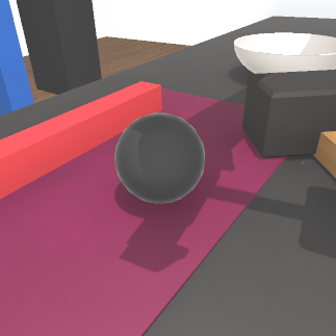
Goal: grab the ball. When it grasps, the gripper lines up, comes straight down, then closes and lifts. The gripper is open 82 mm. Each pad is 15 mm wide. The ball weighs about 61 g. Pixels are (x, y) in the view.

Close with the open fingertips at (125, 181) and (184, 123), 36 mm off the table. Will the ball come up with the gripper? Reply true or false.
true
